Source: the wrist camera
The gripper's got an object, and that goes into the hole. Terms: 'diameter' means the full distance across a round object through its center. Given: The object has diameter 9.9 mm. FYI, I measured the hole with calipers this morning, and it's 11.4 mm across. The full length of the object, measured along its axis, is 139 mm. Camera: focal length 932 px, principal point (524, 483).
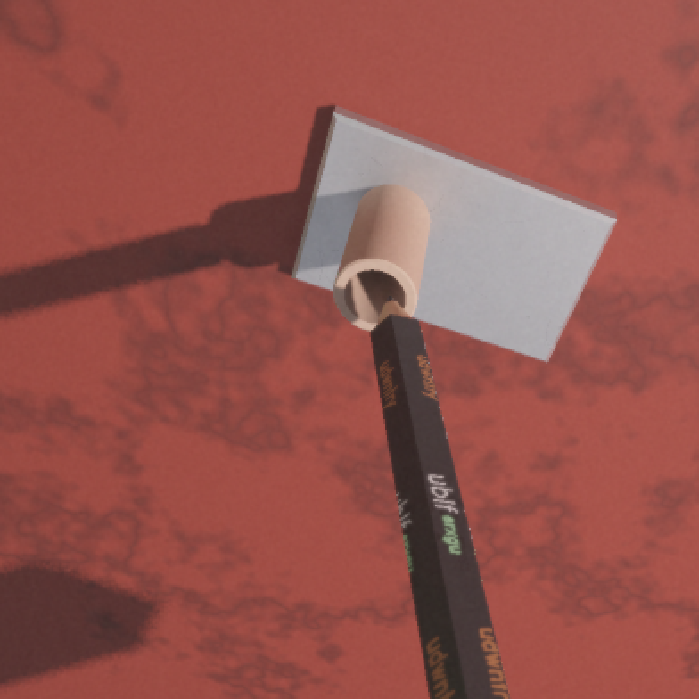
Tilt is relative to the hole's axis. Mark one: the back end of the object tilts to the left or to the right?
right
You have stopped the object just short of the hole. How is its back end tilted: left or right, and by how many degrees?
Right, 12°
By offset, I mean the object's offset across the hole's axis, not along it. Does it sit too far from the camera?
No.
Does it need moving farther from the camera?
Yes.
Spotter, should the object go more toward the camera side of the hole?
No
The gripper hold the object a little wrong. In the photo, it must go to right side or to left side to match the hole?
Left side
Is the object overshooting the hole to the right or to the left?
right
